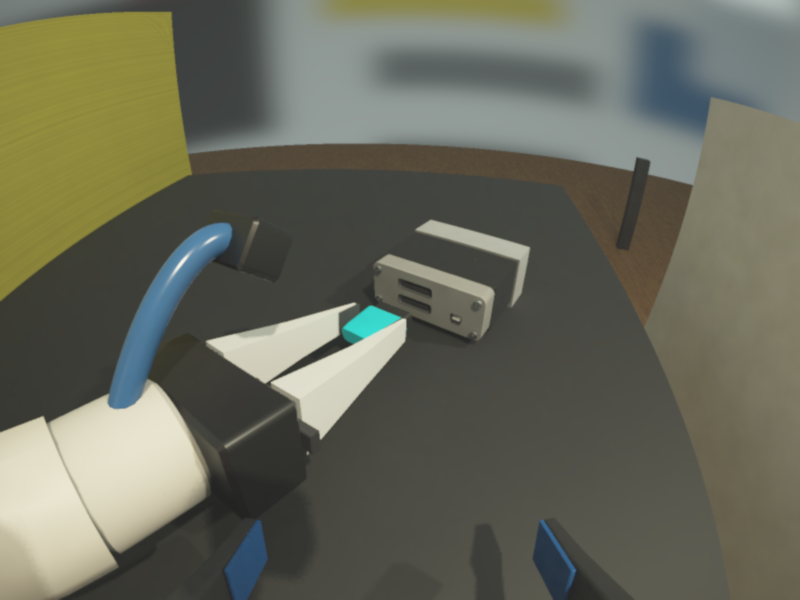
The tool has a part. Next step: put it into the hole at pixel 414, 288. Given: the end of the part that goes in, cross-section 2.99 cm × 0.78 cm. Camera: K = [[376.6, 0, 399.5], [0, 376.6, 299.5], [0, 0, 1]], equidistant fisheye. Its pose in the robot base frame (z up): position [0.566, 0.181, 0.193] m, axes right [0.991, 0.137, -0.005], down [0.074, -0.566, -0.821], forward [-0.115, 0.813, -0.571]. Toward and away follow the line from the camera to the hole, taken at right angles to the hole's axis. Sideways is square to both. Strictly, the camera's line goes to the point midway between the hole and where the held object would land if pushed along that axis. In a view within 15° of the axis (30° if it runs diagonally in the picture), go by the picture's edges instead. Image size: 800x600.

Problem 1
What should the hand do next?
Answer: Tilt the part's tail end 6° nearer to the camera, pivoting on its leading end. Twist it 4° clockwise, as seen from its tail end. Move the part 3.7 mm toward the top of the picture and 5.3 mm nearer to the camera. Then guide it straight in.

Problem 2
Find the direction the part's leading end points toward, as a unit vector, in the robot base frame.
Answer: [0.50, 0.86, 0.07]

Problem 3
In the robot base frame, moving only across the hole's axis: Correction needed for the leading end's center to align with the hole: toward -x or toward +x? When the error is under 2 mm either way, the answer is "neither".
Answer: neither

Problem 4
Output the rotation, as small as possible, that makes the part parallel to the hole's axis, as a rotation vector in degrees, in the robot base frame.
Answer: [-4, 2, 4]

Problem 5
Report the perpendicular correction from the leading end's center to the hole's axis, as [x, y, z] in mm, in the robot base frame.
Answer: [0.4, -0.2, 6.4]
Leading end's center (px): (395, 310)
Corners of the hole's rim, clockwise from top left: (398, 277), (431, 289), (431, 298), (398, 286)
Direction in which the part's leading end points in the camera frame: [0.62, -0.51, 0.60]
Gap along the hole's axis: 24.9 mm
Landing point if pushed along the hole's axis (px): (414, 295)
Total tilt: 6°
